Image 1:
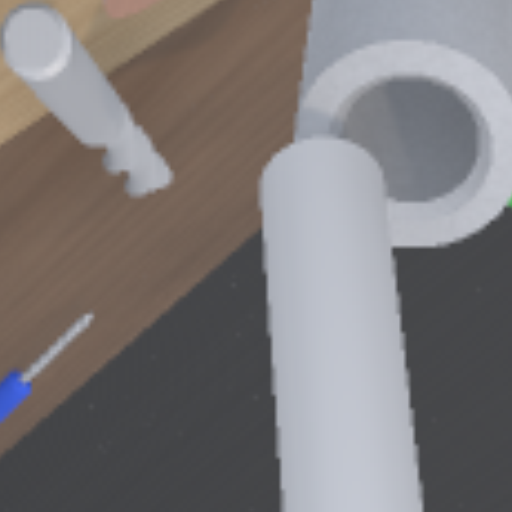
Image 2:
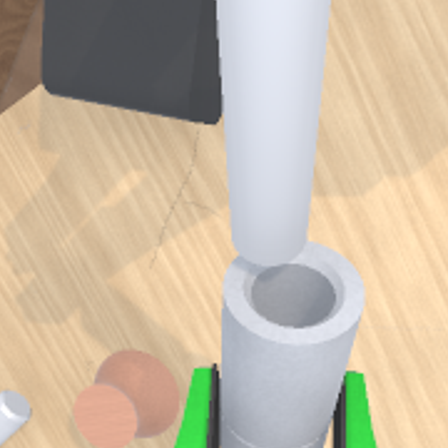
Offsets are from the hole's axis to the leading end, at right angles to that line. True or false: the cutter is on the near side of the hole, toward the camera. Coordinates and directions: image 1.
False
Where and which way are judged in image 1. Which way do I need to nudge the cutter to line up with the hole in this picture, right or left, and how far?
Right, 7.7 mm
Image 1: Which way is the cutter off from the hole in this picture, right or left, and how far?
Left, 7.7 mm
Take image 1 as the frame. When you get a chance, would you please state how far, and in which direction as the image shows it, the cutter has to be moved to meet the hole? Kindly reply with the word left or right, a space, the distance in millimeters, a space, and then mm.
right 7.7 mm
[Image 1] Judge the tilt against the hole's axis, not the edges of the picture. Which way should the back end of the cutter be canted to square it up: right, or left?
It should be canted left.
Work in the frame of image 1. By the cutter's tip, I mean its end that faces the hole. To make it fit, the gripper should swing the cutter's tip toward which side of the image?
Right
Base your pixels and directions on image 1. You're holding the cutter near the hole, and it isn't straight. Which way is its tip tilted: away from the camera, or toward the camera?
toward
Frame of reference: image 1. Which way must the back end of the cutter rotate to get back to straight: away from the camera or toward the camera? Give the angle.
Toward the camera, 6°
